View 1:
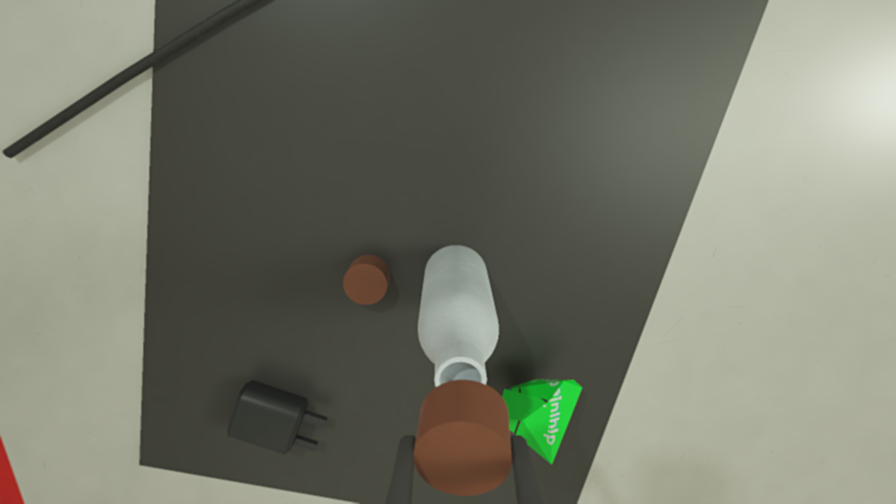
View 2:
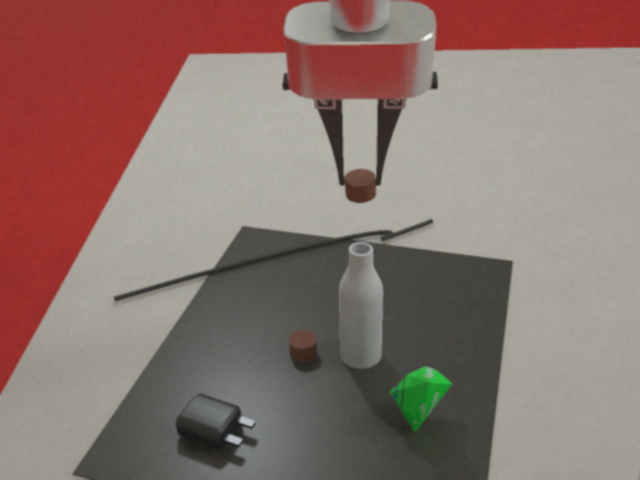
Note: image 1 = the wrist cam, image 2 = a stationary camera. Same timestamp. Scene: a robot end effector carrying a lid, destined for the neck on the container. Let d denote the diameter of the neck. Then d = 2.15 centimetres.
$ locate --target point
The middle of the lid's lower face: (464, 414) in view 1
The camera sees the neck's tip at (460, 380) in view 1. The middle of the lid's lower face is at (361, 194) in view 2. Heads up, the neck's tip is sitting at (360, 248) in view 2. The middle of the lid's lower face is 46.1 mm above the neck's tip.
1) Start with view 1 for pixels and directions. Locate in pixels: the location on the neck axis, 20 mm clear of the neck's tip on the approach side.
(461, 410)
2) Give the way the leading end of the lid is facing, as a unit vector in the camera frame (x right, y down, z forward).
[0.06, -0.39, 0.92]
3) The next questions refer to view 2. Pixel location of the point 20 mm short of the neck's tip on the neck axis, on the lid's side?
(360, 229)
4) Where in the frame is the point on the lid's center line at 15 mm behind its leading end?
(359, 180)
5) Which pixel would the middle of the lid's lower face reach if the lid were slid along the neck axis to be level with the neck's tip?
(361, 238)
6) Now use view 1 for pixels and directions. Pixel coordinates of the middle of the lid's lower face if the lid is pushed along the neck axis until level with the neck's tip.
(460, 343)
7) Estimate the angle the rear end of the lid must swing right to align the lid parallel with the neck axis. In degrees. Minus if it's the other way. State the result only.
+4
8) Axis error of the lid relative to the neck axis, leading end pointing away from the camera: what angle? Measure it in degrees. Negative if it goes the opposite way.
-5
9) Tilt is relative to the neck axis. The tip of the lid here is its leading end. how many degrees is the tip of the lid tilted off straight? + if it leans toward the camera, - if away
+5°
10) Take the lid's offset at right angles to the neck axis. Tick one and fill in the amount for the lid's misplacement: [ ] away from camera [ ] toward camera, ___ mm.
Toward camera, 17.2 mm
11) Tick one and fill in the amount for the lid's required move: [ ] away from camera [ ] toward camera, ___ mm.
Away from camera, 17.2 mm
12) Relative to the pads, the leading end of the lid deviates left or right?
right
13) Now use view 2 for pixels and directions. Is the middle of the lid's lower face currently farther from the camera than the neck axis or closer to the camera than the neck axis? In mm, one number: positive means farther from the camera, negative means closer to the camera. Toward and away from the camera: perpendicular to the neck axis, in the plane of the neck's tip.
+17.2
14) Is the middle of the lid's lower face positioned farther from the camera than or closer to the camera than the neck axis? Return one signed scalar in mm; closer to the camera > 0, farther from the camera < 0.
-17.2
